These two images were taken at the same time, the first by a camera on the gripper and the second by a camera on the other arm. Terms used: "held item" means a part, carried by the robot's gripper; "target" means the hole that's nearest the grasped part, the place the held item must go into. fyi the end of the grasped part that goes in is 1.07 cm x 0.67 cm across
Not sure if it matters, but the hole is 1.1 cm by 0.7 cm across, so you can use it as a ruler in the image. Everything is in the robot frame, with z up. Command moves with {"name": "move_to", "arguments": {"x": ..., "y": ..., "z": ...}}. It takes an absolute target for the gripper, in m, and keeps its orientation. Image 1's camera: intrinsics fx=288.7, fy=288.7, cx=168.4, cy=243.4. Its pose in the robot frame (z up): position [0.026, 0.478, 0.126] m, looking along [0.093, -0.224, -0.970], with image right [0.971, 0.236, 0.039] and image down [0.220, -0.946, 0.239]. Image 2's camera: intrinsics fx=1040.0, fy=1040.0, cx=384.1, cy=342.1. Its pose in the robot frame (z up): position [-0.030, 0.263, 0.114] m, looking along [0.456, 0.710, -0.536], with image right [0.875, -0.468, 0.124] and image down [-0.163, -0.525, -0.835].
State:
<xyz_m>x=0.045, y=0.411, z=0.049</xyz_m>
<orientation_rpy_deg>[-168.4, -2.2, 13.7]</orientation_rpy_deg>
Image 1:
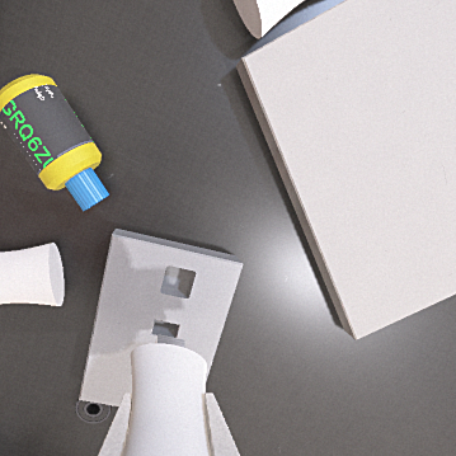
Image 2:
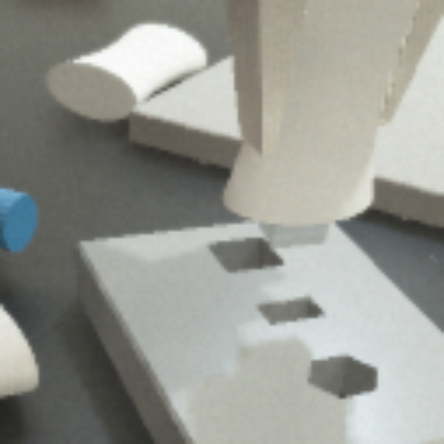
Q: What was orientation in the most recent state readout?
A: [-168.4, -2.2, 13.7]
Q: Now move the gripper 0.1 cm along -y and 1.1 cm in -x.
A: {"name": "move_to", "arguments": {"x": 0.034, "y": 0.410, "z": 0.049}}
